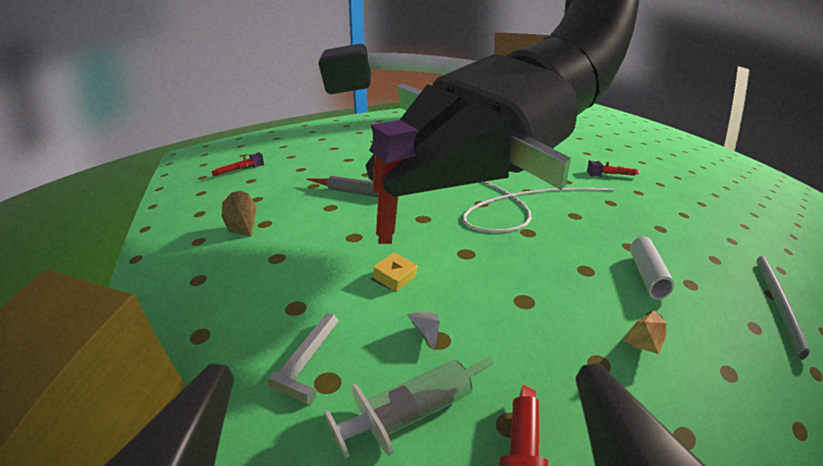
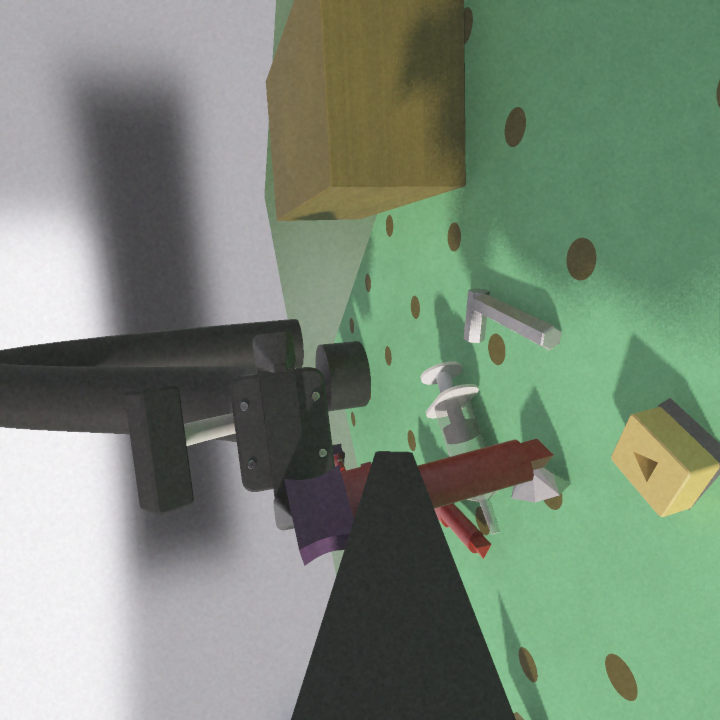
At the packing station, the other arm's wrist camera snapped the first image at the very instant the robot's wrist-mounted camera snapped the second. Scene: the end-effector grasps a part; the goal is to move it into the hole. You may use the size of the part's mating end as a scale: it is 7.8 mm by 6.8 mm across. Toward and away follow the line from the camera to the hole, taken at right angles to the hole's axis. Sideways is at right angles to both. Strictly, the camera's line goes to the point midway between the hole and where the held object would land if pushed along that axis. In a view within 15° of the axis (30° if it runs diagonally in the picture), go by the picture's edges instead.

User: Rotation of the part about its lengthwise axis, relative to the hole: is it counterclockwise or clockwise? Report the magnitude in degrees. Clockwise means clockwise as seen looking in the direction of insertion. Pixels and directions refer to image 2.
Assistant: 15° clockwise
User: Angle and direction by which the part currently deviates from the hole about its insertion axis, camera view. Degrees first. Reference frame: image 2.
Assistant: 15° clockwise
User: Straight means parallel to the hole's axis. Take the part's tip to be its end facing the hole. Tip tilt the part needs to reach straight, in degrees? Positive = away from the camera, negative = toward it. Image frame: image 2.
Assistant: +2°
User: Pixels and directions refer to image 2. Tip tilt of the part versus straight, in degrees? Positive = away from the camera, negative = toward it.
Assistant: -2°
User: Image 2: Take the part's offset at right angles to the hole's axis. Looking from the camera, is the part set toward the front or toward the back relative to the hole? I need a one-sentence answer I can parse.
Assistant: It is set toward the back.
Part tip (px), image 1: [384, 241]
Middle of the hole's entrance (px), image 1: [395, 265]
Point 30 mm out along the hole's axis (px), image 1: [399, 225]
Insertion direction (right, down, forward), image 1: [-0.09, 0.82, 0.57]
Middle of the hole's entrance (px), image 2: [645, 465]
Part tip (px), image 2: [545, 453]
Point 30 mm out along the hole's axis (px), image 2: [542, 496]
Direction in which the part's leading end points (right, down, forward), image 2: [0.96, -0.22, 0.17]
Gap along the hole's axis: 23.1 mm
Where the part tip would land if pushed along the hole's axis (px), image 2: [620, 432]
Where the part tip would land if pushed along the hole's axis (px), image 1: [382, 272]
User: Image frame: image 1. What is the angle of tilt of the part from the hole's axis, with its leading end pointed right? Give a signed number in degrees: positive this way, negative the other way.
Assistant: -1
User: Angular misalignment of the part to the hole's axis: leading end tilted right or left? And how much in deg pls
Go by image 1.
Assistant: 1° left
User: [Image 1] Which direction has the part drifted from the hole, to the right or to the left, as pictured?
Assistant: It has drifted to the left.
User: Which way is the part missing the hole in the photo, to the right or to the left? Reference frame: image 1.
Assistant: It's missing it to the left.
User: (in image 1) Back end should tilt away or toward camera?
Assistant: away
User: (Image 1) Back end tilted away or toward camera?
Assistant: toward
